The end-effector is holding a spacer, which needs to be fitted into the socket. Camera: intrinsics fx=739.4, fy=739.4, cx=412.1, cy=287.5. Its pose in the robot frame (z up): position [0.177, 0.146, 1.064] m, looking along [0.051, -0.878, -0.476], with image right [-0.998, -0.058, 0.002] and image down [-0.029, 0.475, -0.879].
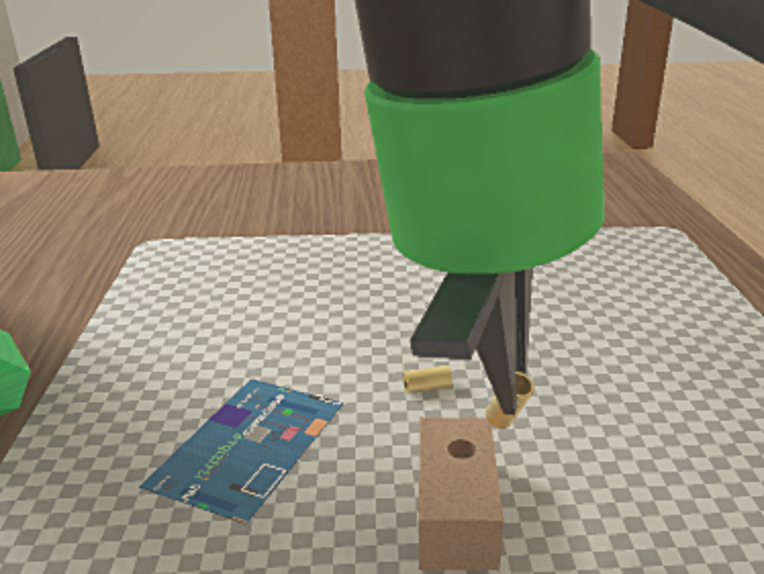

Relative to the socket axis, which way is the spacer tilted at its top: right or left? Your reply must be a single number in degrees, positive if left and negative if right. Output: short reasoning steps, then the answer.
Tip at (499, 416)
20 mm back along its center line: (516, 388)
If it were straight, that would be at (502, 373)
The difference has a component of 15.0 px right
At about 2.71 px/mm, that's 15.0 / 2.71 = 5.5 mm
Its top leans asin(5.5 / 20) = 16° that way, so its tip points left
=> -16
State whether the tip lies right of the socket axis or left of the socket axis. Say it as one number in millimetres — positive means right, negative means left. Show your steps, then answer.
Tip at (499, 416), socket at (461, 449)
Gap along the axis ≈ 20.0 mm
Pushed straight in, it lands at (496, 455)
Its miss has a component of 35.1 px right
Scale that way ≈ 2.49 px/mm
Offset = 35.1 / 2.49 = 14.1 mm
=> +14.1
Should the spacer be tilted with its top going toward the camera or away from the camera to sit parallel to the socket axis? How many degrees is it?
Away, 20°
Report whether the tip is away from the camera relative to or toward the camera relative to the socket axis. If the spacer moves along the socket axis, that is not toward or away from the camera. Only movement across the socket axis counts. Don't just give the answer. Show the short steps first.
Tip at (499, 416), socket at (461, 449)
Gap along the axis ≈ 20.0 mm
Pushed straight in, it lands at (496, 455)
Its miss has a component of 3.8 px toward the camera
Scale that way ≈ 1.66 px/mm
Offset = 3.8 / 1.66 = 2.3 mm
=> Toward
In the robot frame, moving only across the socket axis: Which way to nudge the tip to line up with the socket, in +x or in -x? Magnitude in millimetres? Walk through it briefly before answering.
Move right ≈ -14.1 mm, along [-1.00, 0.06, 0.00]
Move away from the camera ≈ 2.3 mm, along [-0.06, -1.00, 0.00]
x: -14.1 × -1.0 + 2.3 × -0.06 = 14.0 mm
=> +x, 14.0 mm
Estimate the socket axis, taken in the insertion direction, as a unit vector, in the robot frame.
[0.00, 0.00, -1.00]
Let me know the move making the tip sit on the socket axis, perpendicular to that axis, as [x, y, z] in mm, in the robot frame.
[13.9, -3.1, 0.0]
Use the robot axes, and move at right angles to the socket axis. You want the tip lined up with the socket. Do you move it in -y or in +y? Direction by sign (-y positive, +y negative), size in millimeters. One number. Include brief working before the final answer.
Move right ≈ -14.1 mm, along [-1.00, 0.06, 0.00]
Move away from the camera ≈ 2.3 mm, along [-0.06, -1.00, 0.00]
y: -14.1 × 0.06 + 2.3 × -1.0 = -3.1 mm
=> +3.1
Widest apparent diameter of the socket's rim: 29 px
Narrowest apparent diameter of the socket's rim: 19 px
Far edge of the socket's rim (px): (462, 439)
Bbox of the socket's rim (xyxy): [447, 439, 476, 458]
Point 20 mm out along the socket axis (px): (463, 409)
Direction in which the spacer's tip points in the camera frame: [-0.24, 0.63, 0.74]
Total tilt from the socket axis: 25°
